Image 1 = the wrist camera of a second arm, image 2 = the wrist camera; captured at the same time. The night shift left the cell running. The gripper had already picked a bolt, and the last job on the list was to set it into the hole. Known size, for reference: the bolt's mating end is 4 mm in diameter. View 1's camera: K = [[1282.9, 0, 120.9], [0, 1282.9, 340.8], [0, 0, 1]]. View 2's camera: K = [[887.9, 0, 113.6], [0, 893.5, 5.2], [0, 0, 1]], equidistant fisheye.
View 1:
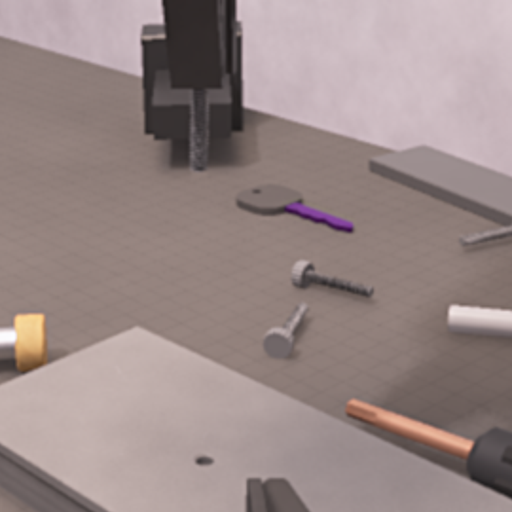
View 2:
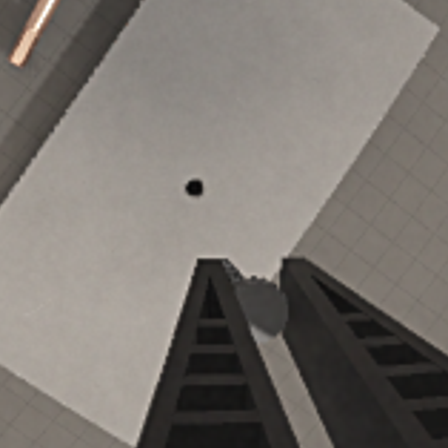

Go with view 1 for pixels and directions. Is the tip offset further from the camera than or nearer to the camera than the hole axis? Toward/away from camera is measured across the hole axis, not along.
further
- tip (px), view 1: (199, 169)
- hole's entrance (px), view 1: (204, 459)
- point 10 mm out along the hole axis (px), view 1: (203, 425)
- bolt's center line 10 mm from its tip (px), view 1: (199, 127)
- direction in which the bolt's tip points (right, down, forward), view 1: [0.02, 0.87, 0.49]
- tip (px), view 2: (222, 268)
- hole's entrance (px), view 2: (195, 188)
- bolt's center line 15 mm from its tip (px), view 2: (238, 289)
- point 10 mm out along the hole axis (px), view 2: (199, 195)
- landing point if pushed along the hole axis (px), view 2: (181, 190)
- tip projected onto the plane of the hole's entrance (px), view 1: (205, 452)
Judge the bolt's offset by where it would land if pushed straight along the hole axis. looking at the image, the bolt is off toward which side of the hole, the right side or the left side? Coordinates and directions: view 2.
the left side
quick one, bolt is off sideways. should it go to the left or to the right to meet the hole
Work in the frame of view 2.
to the right
